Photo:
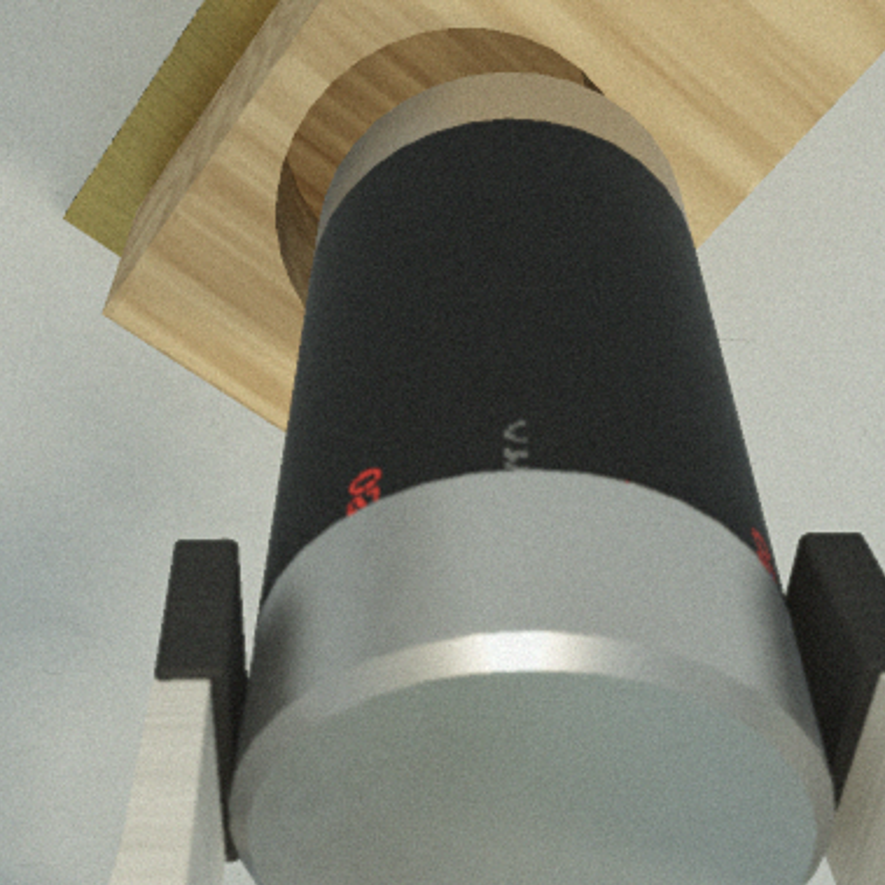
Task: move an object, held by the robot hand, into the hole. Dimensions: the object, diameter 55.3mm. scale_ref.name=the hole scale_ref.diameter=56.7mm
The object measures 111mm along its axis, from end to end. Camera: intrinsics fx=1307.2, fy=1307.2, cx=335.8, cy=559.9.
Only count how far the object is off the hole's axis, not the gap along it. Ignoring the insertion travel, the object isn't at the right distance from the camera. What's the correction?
Bring it closer to the camera.

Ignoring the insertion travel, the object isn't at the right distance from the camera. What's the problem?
It's too far from the camera.

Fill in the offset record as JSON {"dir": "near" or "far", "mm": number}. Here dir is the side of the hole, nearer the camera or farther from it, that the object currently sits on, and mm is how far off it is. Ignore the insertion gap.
{"dir": "far", "mm": 3}

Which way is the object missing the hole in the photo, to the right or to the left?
It's missing it to the right.

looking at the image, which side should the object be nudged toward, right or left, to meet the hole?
left

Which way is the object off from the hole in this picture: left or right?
right

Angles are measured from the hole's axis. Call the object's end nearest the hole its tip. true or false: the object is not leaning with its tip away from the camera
true

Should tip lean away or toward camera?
away

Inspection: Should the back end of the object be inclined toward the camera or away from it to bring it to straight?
The back end should be inclined 7° toward the camera.

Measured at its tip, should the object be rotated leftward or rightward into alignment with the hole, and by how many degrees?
Leftward, 7°

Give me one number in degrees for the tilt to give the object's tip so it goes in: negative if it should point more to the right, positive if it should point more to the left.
+7°
